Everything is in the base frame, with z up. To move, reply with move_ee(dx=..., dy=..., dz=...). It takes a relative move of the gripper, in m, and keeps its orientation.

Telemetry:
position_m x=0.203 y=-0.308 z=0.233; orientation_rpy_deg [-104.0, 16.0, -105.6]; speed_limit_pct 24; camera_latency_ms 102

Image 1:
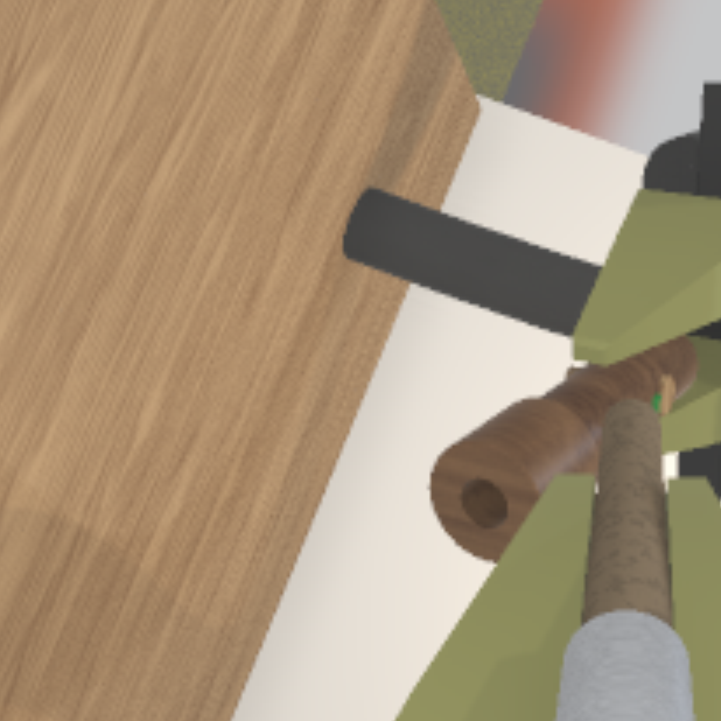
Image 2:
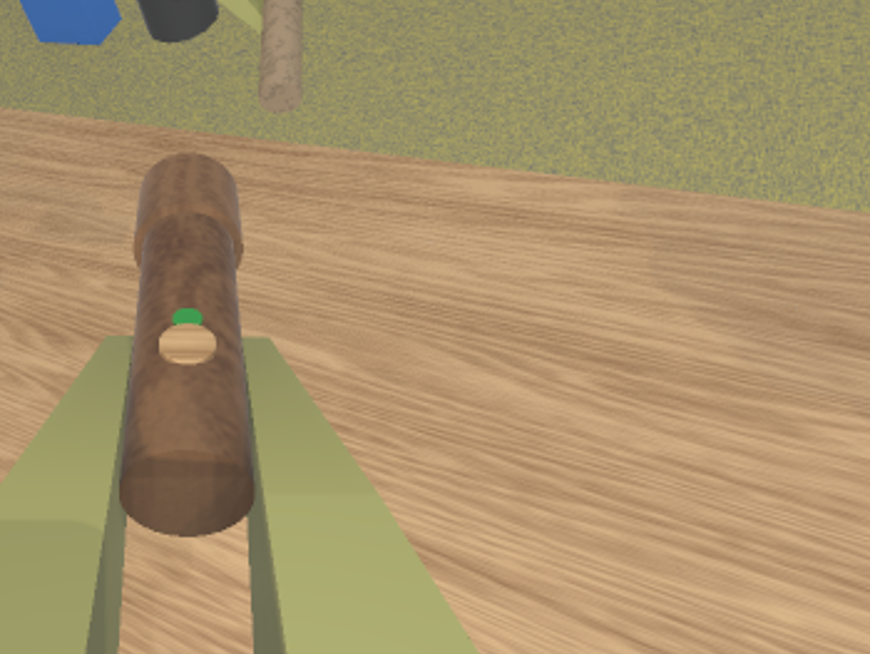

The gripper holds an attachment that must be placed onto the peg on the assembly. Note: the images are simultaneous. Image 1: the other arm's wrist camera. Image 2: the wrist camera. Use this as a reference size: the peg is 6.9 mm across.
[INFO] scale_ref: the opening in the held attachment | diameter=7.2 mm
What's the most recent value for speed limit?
24%

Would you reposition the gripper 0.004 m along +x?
move_ee(dx=0.004, dy=0.000, dz=0.000)
